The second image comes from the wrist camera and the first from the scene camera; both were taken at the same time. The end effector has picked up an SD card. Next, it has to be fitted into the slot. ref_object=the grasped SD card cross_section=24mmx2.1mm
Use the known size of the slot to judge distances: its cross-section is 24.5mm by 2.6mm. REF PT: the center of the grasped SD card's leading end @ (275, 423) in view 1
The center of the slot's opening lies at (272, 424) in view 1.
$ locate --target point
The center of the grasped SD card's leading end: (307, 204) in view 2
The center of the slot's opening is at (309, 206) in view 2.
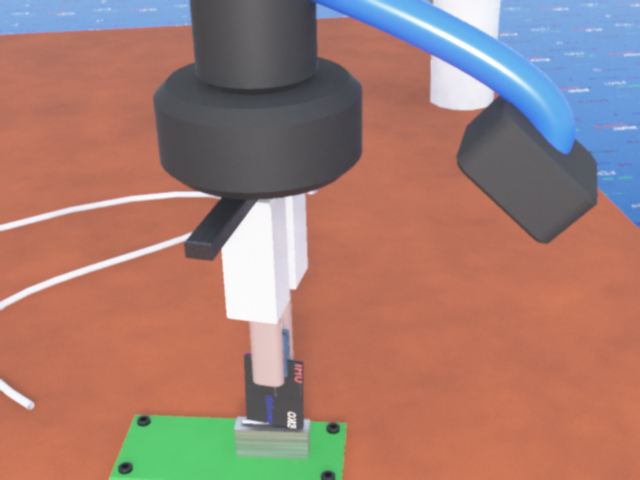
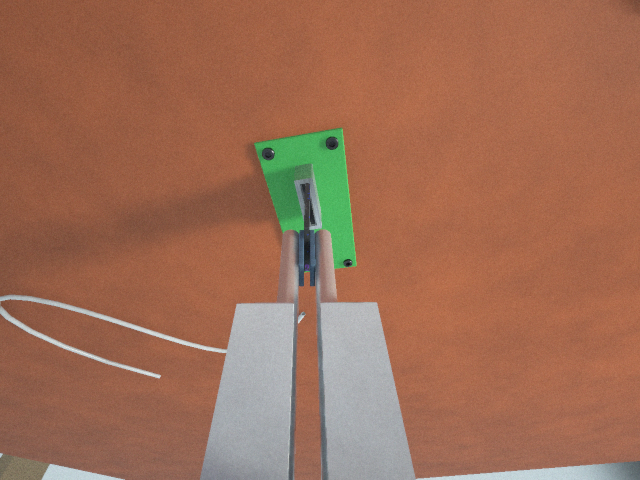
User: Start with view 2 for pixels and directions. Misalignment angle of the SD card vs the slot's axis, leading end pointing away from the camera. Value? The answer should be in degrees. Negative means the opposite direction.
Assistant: +1

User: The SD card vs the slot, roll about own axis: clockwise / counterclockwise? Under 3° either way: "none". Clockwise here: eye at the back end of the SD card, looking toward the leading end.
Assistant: clockwise

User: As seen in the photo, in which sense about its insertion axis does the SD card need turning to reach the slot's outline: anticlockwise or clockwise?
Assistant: anticlockwise

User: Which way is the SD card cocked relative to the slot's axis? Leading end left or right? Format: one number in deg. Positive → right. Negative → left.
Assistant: +1

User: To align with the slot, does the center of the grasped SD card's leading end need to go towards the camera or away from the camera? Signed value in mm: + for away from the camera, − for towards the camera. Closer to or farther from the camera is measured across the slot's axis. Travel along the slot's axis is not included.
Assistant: +1.0

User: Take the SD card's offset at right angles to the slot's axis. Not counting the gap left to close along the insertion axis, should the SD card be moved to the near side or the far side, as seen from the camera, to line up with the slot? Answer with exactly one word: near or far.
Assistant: far
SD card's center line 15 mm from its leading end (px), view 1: (274, 393)
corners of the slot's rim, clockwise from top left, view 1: (243, 421), (302, 423), (301, 427), (242, 425)
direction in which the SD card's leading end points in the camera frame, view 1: [0.00, 0.89, 0.45]
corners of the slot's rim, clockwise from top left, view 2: (301, 185), (307, 184), (315, 224), (310, 225)
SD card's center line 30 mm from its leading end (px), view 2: (306, 247)
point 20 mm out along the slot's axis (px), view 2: (309, 233)
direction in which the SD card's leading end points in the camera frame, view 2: [0.00, -0.65, 0.76]
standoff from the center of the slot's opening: 0.3 mm
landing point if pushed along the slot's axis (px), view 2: (307, 204)
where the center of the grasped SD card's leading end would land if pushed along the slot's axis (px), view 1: (275, 424)

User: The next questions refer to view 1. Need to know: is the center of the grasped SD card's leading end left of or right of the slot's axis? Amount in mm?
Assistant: right, 1.2 mm
